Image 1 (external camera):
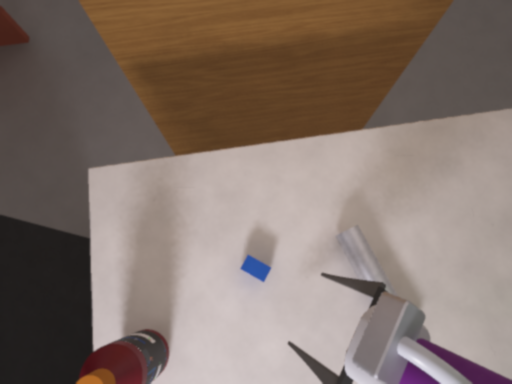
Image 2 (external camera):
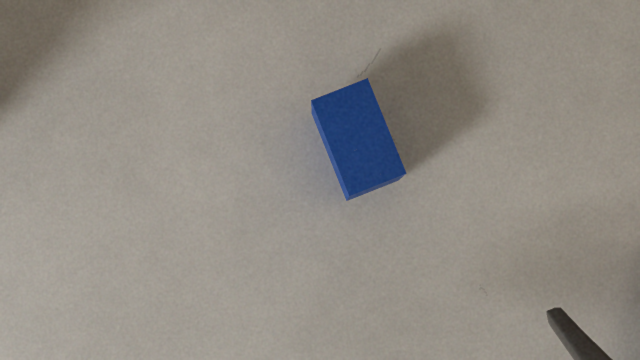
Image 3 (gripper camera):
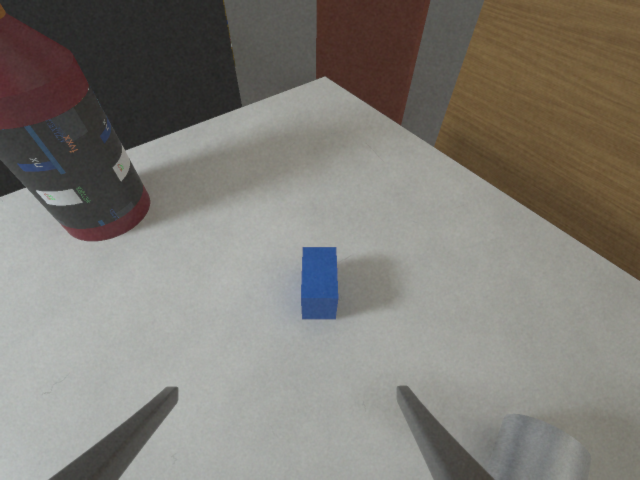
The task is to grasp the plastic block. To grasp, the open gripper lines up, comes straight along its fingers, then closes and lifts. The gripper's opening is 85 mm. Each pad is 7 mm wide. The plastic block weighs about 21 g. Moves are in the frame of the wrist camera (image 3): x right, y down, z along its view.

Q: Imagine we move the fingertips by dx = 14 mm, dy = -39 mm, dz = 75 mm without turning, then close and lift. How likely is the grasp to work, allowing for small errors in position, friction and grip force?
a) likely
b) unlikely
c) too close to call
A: a

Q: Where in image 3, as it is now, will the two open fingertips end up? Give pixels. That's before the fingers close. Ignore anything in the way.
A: (253, 273) and (391, 274)

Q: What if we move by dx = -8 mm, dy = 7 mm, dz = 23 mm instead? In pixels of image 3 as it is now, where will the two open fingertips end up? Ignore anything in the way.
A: (181, 386) and (367, 385)

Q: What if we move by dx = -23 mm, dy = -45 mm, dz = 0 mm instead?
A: (118, 278) and (336, 278)
